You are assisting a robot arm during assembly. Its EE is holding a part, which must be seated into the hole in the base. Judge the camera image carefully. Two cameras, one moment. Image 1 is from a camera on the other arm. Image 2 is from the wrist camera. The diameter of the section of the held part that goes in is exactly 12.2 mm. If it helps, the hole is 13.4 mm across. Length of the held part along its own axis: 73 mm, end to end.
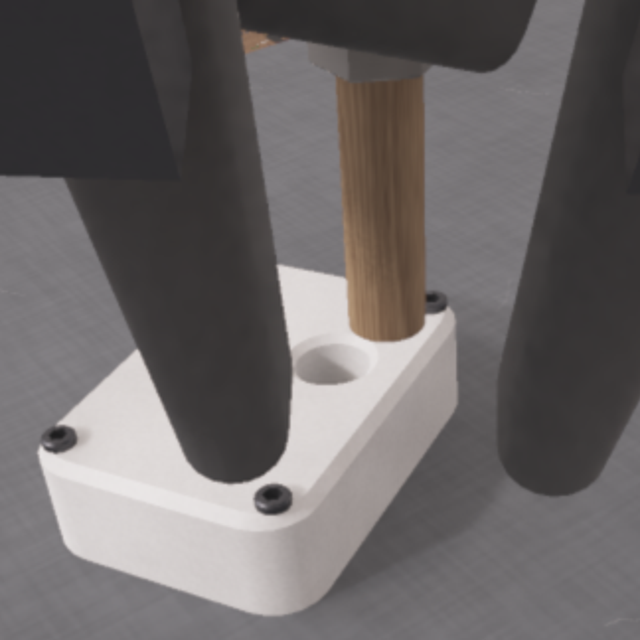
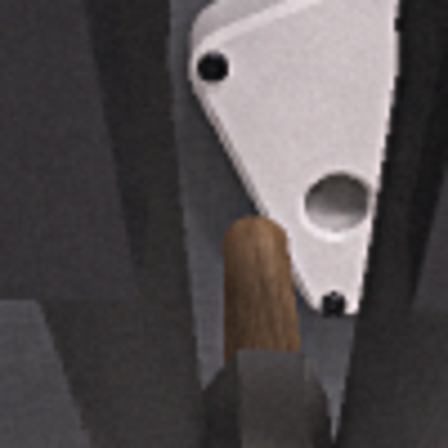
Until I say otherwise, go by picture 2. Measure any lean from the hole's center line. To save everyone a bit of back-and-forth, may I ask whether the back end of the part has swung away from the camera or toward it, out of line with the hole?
Away

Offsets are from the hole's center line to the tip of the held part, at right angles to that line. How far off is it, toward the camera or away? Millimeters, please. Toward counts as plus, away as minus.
+3.6 mm

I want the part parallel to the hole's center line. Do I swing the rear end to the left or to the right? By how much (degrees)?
0.9 degrees right

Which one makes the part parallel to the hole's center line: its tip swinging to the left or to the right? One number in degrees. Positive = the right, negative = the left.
-0.9

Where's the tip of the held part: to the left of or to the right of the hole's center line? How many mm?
16.8 mm left

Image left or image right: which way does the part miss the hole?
Image left
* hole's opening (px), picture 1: [331, 358]
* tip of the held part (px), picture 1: [387, 321]
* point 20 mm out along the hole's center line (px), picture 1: [321, 257]
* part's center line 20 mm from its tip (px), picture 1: [383, 206]
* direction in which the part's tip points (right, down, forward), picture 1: [0.05, 0.78, 0.63]
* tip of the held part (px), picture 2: [255, 244]
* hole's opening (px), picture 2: [338, 206]
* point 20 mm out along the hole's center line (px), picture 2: [350, 258]
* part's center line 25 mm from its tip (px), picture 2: [261, 324]
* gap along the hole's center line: 15.6 mm
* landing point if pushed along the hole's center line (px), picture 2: [251, 204]
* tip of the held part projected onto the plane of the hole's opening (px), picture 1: [392, 401]
